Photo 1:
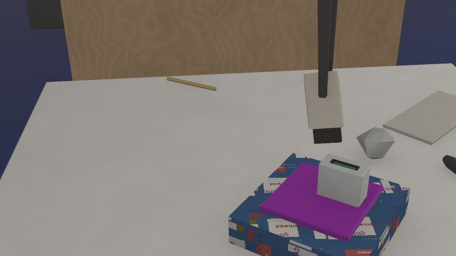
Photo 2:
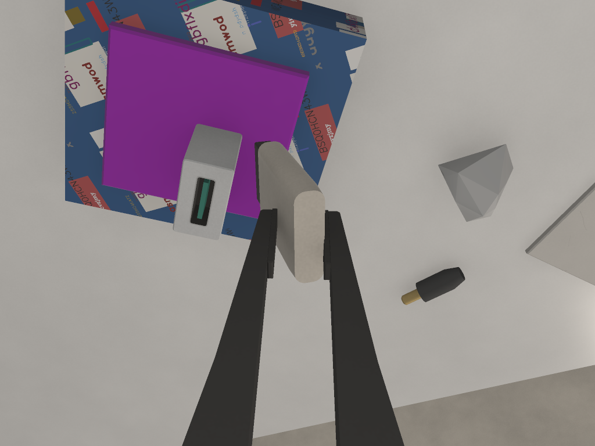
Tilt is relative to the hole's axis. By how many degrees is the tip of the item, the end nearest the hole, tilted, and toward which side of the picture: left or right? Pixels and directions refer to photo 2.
14° to the left
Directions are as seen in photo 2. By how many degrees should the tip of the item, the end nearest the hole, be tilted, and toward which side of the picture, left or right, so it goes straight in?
14° to the right
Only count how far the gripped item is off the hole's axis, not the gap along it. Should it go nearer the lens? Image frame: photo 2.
No
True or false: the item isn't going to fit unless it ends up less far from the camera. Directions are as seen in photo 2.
False
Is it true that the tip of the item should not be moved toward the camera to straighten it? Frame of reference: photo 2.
No
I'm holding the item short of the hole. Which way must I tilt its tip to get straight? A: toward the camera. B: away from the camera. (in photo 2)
A
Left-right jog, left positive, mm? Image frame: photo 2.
19 mm
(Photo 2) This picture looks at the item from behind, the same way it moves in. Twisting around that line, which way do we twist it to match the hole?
Clockwise.
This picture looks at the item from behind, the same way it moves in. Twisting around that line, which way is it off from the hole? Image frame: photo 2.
Counterclockwise.
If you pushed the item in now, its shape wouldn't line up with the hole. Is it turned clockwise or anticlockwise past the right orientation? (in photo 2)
It's turned anticlockwise past it.
